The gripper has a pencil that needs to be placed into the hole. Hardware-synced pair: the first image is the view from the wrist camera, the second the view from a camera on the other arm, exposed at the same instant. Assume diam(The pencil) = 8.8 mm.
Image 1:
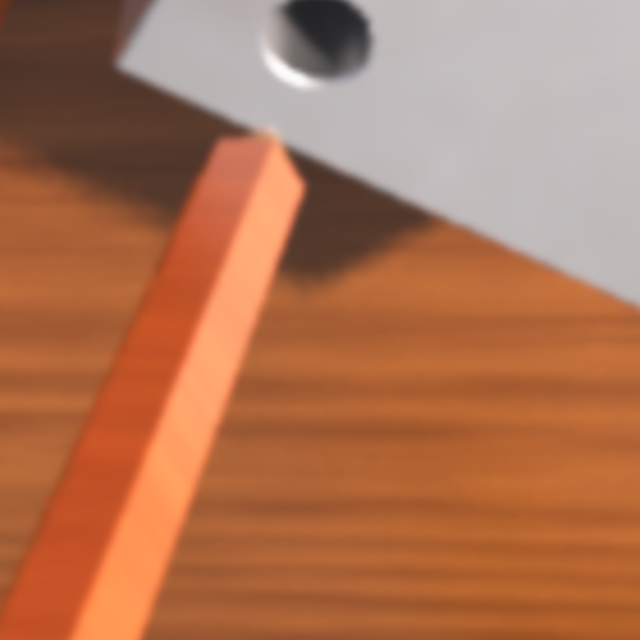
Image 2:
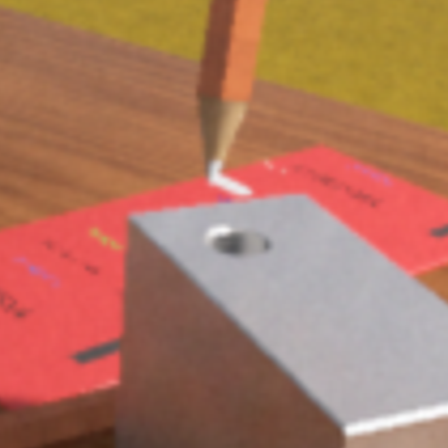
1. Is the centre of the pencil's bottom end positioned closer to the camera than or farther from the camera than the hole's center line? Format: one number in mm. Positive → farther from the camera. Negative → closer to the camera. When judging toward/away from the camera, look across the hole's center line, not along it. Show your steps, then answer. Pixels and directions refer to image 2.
Image 2: leading end at (209, 182), hole at (238, 241)
Image 1: leading end at (270, 131), hole at (318, 39)
Let g be the gap along the axis, d the offset away from image 2's camera, and s the offset to the right in image 2
s ≈ -4.9 mm
In image 2 it looks 8.3 mm out along the axis: 0.91 g + 0.42 d + 0.01 s = 8.3
In image 1 it looks 8.1 mm out along the axis: 0.56 g - 0.66 d - 0.5 s = 8.1
Solving: g = 9.4 mm, d = -0.6 mm
Answer: -0.6

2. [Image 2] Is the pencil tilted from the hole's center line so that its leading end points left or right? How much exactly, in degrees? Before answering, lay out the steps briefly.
Leading end at (209, 182)
20 mm back along its center line: (231, 44)
If it were straight, that would be at (220, 49)
The difference has a component of 10.3 px right
At about 7.16 px/mm, that's 10.3 / 7.16 = 1.4 mm
Its tail end leans asin(1.4 / 20) = 4° that way, so its leading end points left
Answer: 4° left

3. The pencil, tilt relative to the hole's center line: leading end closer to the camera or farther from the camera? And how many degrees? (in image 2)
16° closer
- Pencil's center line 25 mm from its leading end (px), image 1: (224, 242)
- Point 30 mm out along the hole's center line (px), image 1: (304, 252)
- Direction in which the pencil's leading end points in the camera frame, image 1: [0.27, -0.23, 0.93]
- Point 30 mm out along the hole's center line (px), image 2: (256, 47)
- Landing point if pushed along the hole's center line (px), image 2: (204, 240)
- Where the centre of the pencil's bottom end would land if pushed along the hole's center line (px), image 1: (276, 69)

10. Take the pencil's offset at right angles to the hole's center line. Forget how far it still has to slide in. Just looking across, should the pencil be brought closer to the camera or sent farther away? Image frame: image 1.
closer

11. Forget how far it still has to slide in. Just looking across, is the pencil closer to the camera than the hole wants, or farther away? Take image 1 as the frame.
farther away
